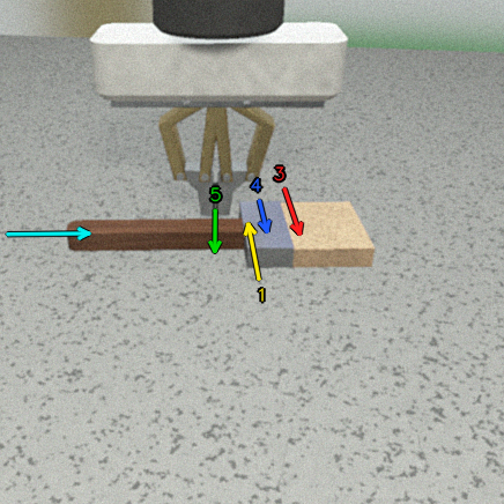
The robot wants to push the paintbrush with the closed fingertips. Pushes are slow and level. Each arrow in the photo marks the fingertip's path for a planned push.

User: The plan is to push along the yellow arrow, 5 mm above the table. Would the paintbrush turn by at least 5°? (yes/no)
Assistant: no
